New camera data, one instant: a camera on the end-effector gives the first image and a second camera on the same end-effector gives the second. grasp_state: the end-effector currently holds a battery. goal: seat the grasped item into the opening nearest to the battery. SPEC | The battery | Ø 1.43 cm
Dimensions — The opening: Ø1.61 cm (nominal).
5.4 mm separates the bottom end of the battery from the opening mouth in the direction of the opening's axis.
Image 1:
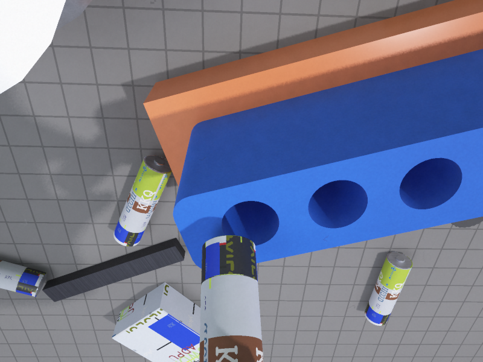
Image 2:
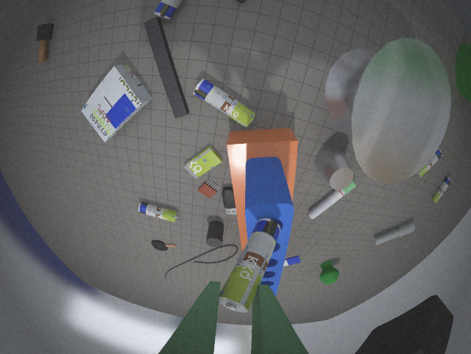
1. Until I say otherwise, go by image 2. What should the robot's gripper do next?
Tilt the battery's tail end 21° right and 7° to the far side, pivoting on its tip. Move the battery 0.10 cm right and 0.68 cm to the far side. Then guide it straight in.
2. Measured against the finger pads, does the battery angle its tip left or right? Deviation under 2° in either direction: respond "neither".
right
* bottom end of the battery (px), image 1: [228, 246]
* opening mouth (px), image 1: [250, 224]
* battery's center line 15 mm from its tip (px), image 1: [230, 302]
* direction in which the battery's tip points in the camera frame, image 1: [-0.04, -0.80, 0.59]
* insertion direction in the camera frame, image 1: [-0.02, -0.53, 0.85]
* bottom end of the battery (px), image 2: [268, 226]
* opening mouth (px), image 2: [270, 226]
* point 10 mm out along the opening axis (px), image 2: [271, 239]
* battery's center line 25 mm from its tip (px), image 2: [253, 261]
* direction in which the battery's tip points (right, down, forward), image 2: [0.41, -0.50, 0.76]
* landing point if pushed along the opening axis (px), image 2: [268, 220]
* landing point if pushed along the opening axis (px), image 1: [228, 233]
